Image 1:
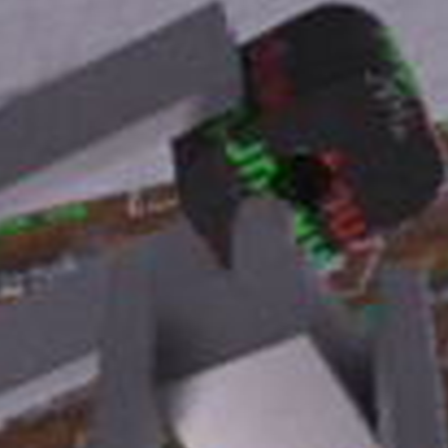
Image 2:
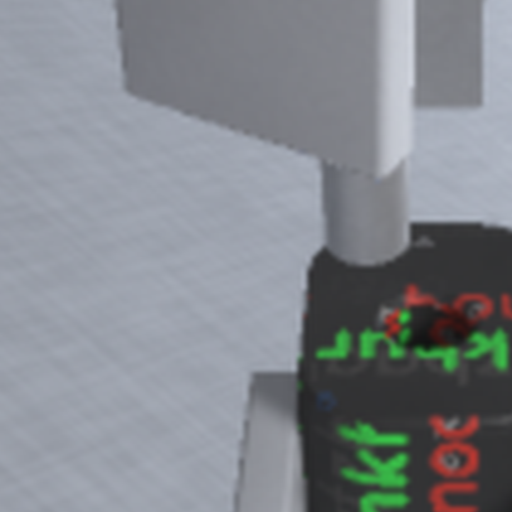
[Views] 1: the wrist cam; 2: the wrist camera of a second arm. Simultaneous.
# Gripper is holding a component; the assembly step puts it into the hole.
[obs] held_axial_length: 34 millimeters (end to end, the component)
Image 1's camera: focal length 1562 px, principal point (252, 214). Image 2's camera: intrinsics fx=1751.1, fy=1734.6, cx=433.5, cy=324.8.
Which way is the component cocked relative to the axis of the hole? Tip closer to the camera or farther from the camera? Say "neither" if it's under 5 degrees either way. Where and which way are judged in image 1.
neither
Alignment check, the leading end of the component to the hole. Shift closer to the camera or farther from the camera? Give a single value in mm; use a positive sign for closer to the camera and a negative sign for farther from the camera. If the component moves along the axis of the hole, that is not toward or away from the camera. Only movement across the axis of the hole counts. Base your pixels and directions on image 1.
-4
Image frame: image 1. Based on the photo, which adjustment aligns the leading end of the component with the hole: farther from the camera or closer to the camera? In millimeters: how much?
4 mm farther
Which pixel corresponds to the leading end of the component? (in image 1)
(264, 220)
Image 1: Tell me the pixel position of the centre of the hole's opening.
(302, 183)
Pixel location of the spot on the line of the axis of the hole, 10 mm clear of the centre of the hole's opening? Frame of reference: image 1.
(314, 227)
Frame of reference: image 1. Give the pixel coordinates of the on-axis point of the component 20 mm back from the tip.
(265, 332)
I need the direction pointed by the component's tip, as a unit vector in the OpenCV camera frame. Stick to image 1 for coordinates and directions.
[0.00, -0.60, 0.80]
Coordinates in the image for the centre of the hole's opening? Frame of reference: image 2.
(427, 320)
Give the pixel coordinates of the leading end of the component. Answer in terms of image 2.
(367, 237)
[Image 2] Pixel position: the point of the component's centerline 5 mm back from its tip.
(365, 191)
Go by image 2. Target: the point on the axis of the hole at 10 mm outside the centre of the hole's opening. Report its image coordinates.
(427, 227)
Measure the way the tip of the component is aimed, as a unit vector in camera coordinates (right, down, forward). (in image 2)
[0.00, 0.73, 0.68]
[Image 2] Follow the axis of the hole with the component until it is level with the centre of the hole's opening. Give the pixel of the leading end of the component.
(369, 348)
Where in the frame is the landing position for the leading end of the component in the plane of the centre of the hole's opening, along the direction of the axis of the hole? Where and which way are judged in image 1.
(253, 169)
